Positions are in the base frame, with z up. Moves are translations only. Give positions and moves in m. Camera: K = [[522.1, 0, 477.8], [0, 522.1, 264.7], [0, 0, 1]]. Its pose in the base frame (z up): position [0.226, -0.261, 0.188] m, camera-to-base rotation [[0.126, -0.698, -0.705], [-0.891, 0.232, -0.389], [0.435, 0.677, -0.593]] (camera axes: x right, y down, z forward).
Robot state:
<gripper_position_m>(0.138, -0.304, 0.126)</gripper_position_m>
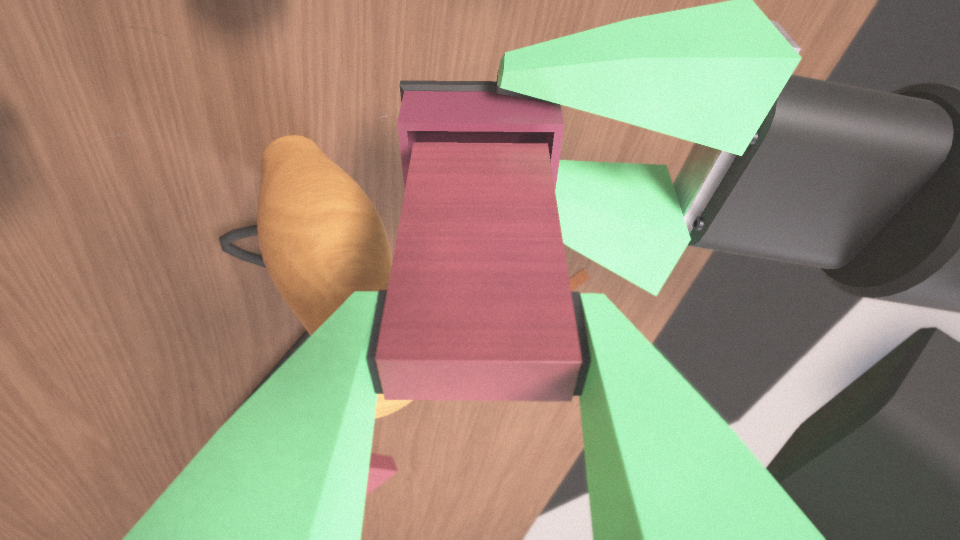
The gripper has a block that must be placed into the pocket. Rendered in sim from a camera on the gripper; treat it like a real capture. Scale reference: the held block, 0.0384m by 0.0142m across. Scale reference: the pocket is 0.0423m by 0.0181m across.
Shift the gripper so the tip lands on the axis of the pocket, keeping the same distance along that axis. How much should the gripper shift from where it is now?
(0.000, 0.000, 0.000)
